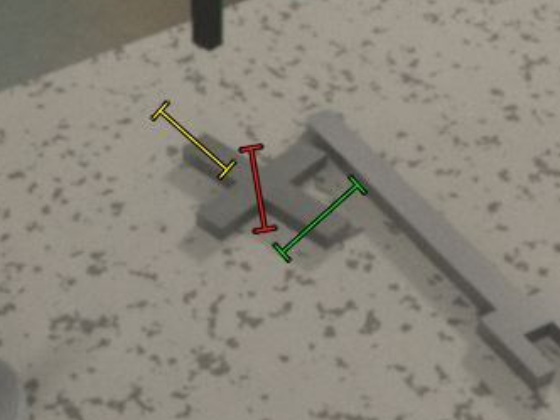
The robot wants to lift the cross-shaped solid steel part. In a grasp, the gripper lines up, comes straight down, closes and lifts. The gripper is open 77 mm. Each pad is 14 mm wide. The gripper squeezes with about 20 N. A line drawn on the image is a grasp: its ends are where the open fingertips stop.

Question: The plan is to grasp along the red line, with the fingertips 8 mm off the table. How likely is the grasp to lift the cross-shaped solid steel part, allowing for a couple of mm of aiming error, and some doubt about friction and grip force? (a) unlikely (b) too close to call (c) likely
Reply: c
